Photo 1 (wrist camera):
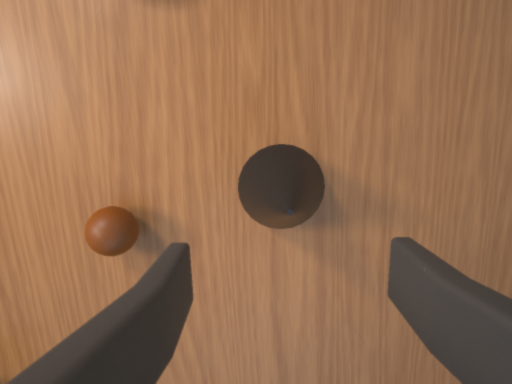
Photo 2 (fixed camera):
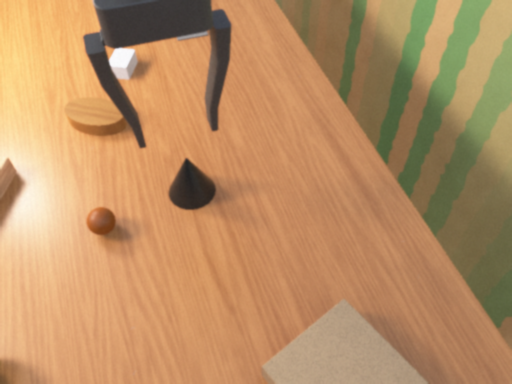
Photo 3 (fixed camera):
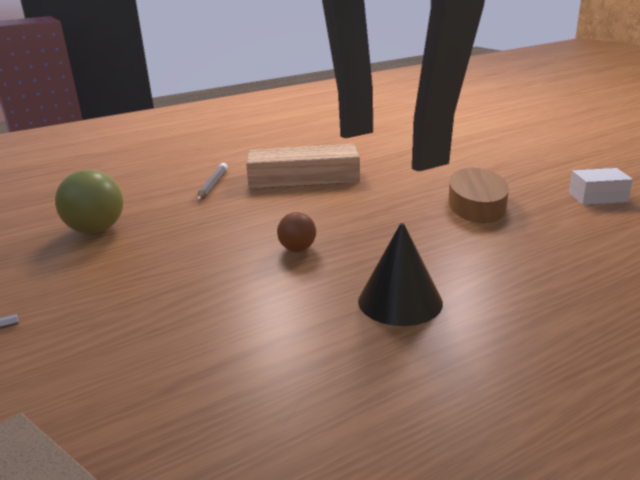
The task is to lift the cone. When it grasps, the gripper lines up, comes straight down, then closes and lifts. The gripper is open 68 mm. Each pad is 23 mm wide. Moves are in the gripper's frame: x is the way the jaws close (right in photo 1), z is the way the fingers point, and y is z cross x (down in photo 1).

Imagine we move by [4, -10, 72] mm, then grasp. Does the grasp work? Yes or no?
Yes
